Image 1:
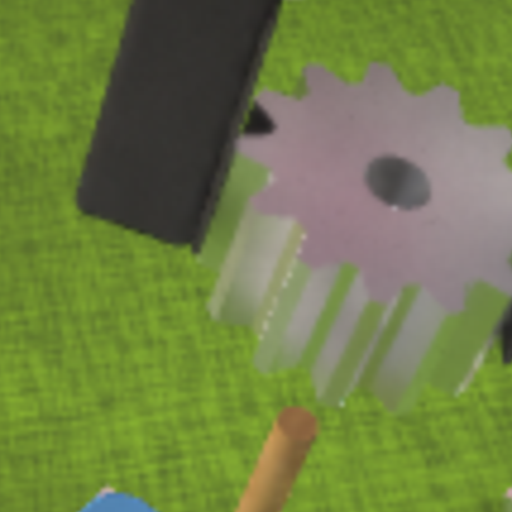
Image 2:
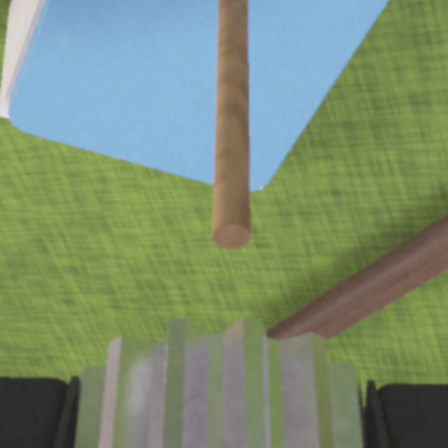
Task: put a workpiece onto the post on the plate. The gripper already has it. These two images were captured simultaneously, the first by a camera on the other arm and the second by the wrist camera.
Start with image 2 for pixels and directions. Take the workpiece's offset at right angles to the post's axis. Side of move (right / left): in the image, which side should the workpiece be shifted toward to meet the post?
Right
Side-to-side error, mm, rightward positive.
-1.1 mm
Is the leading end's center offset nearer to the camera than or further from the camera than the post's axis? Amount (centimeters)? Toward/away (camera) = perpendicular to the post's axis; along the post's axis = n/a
further, 0.06 cm
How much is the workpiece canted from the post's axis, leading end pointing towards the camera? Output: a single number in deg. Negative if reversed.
1
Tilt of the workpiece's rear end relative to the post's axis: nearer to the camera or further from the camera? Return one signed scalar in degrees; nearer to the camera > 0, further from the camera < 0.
-1
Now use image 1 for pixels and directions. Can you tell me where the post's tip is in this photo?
[298, 423]
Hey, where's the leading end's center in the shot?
[348, 289]
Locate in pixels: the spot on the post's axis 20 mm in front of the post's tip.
[351, 306]
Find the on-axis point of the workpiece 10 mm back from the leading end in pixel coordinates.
[379, 223]
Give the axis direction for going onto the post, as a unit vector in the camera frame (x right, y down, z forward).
[-0.26, 0.49, 0.83]
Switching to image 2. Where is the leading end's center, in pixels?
[221, 395]
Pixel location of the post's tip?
[231, 236]
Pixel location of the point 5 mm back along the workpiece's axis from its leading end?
[220, 435]
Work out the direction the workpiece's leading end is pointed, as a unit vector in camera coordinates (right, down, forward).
[0.00, -0.69, 0.72]
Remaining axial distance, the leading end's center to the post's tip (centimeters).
2.28 cm
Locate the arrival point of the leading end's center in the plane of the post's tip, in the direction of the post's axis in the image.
[223, 239]
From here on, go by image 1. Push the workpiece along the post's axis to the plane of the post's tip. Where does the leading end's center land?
[288, 424]
